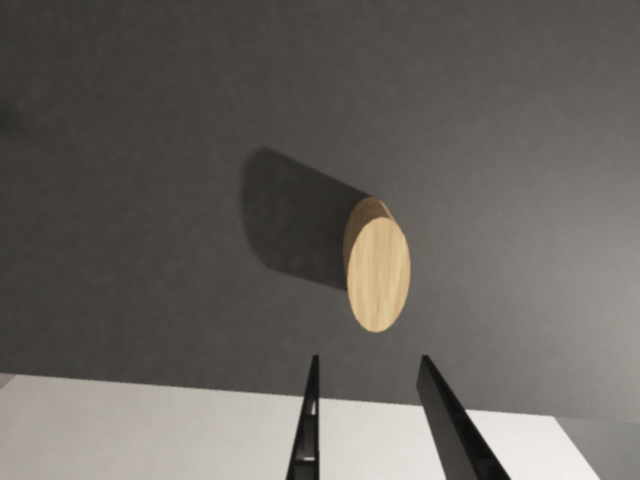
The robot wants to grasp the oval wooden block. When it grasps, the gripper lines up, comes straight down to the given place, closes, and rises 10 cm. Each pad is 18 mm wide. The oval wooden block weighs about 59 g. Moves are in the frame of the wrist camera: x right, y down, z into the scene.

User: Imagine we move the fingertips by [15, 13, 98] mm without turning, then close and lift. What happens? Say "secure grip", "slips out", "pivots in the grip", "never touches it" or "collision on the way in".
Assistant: never touches it

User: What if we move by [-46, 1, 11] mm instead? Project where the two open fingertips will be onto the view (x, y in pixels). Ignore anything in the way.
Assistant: [218, 363] and [310, 363]

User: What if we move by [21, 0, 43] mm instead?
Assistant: [356, 337] and [430, 337]

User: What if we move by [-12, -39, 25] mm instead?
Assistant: [295, 272] and [379, 272]

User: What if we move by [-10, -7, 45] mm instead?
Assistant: [302, 323] and [375, 323]
